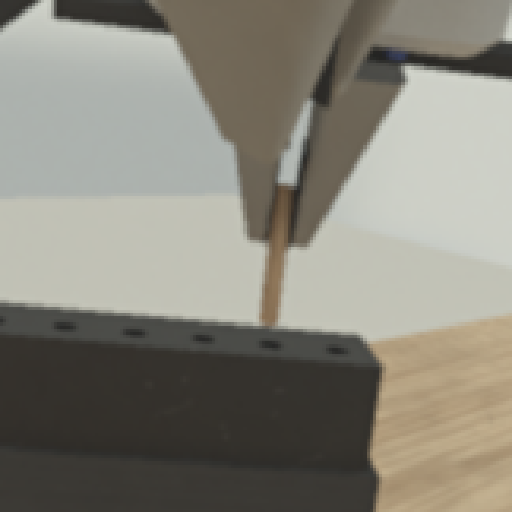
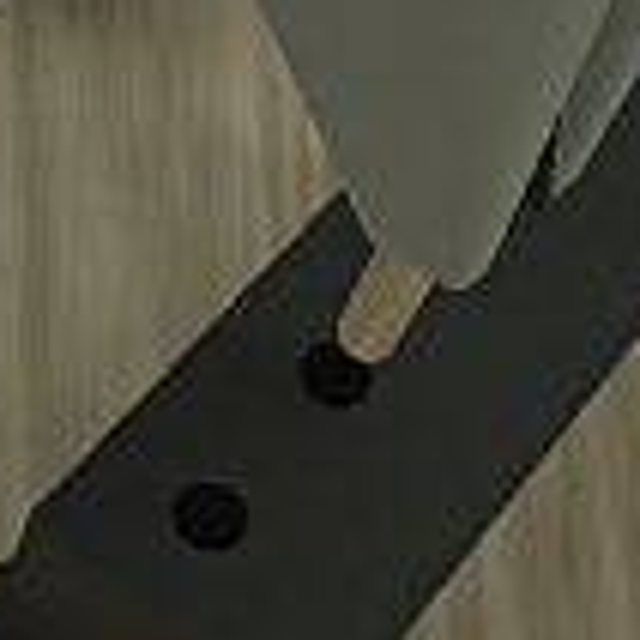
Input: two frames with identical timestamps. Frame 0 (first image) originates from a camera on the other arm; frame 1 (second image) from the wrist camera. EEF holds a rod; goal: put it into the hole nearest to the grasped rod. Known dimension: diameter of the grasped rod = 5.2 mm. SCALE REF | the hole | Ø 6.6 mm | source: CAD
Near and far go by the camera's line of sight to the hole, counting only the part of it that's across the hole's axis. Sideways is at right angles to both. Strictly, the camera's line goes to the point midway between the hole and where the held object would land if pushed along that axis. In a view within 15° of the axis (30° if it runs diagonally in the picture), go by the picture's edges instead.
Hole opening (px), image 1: (270, 344)
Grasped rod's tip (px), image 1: (268, 322)
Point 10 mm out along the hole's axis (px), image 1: (275, 308)
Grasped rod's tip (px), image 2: (366, 334)
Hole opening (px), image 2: (336, 373)
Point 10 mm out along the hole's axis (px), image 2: (369, 322)
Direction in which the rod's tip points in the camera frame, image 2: [-0.28, 0.39, 0.88]
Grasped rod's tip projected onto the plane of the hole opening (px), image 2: (345, 364)
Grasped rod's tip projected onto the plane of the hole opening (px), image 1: (265, 343)
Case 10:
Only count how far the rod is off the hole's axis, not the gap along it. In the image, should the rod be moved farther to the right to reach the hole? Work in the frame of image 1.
Yes
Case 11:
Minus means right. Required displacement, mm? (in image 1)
-1.3 mm
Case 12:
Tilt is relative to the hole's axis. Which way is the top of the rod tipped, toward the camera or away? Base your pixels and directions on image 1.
toward
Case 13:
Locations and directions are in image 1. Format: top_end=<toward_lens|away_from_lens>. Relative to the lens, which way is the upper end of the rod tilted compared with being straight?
top_end=toward_lens
